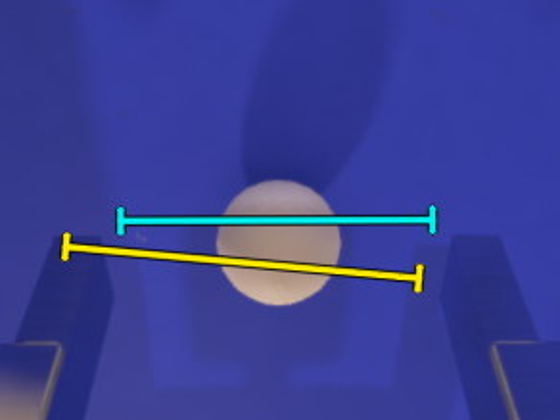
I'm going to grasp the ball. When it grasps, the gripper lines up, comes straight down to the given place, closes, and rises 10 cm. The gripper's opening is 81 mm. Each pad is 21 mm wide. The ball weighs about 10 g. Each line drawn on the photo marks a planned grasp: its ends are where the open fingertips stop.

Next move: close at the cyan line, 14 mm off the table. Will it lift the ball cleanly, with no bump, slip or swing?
Yes
